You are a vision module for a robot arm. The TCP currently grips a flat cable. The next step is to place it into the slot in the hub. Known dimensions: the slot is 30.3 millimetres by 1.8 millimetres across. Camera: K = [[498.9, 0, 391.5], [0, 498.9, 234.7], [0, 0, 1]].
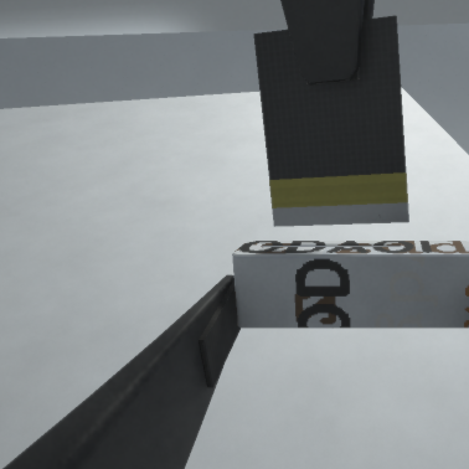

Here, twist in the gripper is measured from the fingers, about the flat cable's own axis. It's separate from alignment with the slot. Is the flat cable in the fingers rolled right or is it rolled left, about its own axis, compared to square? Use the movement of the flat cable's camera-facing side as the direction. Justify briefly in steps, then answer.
Across its leading end, its midline runs from [275, 226] to [408, 222]
Square in the fingers, that would run from [277, 225] to [407, 222]
So it's rolled about 2° right
Final answer: Right

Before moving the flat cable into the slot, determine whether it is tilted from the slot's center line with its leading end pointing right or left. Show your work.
Leading end at [339, 224]
20 mm back along its center line: [331, 126]
If it were straight, that would be at [337, 126]
The difference has a component of 5.9 px left
At about 4.99 px/mm, that's 5.9 / 4.99 = 1.2 mm
Its back end leans asin(1.2 / 20) = 3° that way, so its leading end points right
Final answer: Right

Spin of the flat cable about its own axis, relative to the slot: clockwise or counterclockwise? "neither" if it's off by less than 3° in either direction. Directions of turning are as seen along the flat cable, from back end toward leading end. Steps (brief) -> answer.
Across its leading end, its midline runs from [275, 226] to [408, 222]
Matched to the slot, that would run from [270, 228] to [409, 219]
So it's rolled about 12° clockwise
Final answer: Clockwise

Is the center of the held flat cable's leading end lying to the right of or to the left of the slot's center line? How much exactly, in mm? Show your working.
Leading end at [339, 224], slot at [330, 245]
Gap along the axis ≈ 5.4 mm
Pushed straight in, it lands at [340, 249]
Its miss has a component of 9.9 px right
Scale that way ≈ 4.67 px/mm
Offset = 9.9 / 4.67 = 2.1 mm
Final answer: 2.1 mm right

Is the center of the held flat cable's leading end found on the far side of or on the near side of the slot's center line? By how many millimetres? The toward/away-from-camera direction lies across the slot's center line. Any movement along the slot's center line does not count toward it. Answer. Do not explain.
3.6 mm to the near side

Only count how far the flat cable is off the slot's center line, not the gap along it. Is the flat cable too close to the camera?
Yes.

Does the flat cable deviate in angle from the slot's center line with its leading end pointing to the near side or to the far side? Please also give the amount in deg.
4° to the near side

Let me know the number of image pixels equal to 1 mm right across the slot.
4.6

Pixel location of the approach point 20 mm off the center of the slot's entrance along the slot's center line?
[327, 152]

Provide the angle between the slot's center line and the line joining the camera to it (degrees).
76

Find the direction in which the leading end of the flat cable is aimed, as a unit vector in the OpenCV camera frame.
[0.07, 0.98, 0.17]
